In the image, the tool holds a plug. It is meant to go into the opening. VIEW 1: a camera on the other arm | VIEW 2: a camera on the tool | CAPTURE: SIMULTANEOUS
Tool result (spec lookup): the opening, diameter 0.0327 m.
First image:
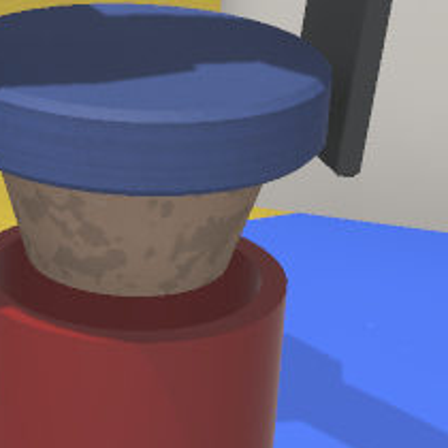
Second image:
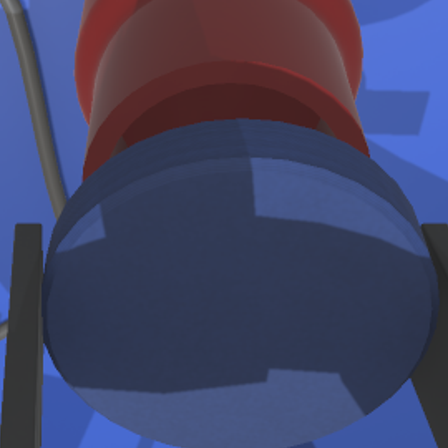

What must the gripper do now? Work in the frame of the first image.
It's lined up and straight, so guide it straight in.
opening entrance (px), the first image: (126, 271)
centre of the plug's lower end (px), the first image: (127, 254)
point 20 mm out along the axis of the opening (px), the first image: (133, 116)
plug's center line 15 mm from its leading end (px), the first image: (133, 137)
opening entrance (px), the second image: (223, 190)
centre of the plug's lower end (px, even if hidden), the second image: (224, 201)
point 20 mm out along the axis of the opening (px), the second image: (230, 284)
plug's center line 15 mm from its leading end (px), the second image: (229, 271)
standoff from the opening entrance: 2.3 mm
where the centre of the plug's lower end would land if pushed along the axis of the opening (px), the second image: (223, 191)
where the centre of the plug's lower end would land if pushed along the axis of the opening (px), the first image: (126, 272)
